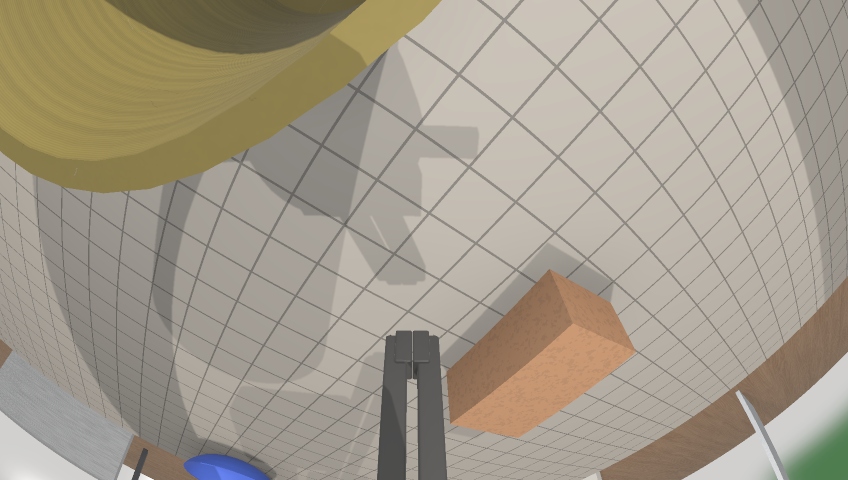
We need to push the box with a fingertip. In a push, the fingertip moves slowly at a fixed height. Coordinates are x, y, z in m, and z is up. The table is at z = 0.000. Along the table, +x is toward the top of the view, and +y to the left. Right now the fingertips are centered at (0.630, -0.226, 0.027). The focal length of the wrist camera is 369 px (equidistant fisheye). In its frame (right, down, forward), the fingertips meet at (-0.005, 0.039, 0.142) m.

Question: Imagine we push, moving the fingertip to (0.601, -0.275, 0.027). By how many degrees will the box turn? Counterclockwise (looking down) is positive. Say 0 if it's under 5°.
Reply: 0

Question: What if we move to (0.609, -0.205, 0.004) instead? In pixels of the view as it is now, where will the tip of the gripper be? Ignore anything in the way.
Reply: (370, 332)
